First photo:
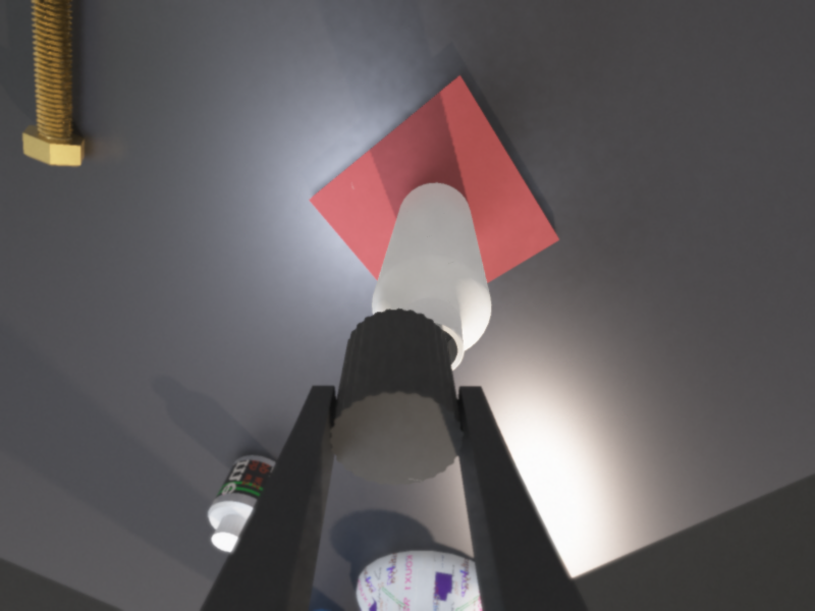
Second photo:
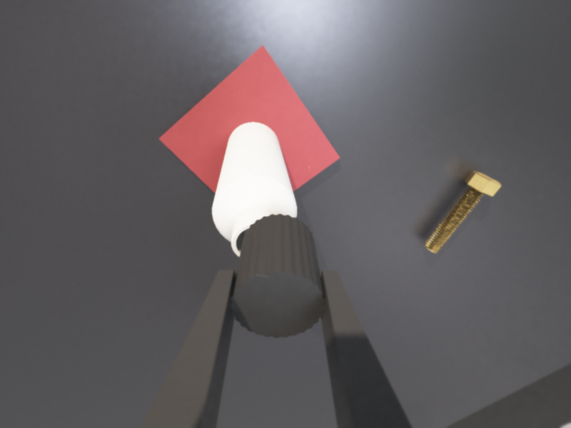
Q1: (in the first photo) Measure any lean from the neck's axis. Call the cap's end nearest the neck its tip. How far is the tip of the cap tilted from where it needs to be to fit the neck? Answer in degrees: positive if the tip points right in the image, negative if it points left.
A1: -5°
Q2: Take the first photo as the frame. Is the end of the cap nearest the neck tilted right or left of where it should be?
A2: left
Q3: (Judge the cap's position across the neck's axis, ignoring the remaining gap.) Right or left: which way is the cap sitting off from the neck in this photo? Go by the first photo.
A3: left
